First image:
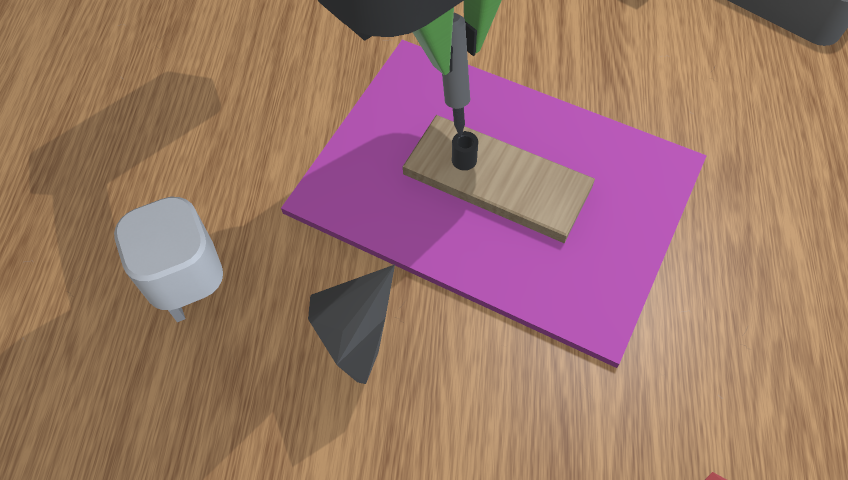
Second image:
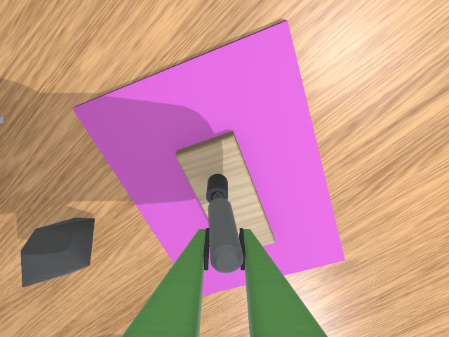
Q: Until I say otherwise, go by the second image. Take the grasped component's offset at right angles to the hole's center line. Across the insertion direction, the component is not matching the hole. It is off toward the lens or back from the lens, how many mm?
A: Toward the lens, 4 mm.
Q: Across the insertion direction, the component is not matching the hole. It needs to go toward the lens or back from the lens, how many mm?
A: Back from the lens, 4 mm.
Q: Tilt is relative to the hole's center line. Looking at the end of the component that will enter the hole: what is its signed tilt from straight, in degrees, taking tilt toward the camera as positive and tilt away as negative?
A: -12.3°
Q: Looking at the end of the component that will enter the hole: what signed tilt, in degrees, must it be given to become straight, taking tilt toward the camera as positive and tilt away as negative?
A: 12.3°
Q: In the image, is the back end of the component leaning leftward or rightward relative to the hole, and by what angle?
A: Rightward, 3.9°
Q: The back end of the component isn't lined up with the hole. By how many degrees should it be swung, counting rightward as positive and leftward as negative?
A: -3.9°
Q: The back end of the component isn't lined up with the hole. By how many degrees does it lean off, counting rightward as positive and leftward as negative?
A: +3.9°
